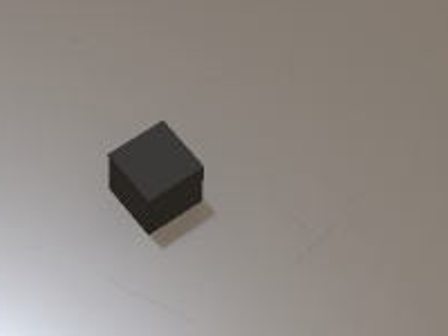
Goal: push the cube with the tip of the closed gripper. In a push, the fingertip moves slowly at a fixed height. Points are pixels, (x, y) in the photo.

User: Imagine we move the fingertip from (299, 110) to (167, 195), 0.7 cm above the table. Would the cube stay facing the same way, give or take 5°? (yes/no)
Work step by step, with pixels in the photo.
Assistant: In the photo, it goes mostly left.
The center of mass is at (155, 177). Projected to the push's height, it's at (155, 183).
The push's line passes below the center of mass.
Pushing left, below the center of mass, turns it clockwise.
Answer: no
